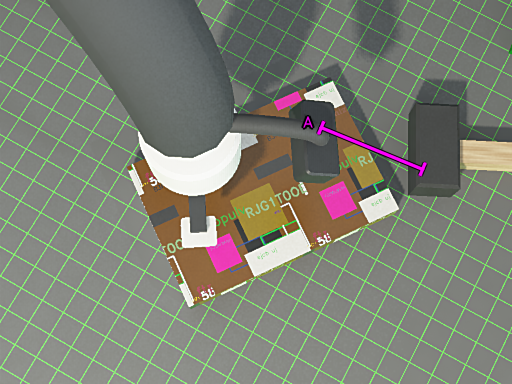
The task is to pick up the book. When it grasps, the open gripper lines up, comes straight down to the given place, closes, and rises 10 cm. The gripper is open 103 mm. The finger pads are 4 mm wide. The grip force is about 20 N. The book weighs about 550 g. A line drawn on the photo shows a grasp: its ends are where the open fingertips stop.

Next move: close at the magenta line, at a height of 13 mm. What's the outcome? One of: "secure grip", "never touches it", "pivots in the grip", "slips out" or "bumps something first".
bumps something first
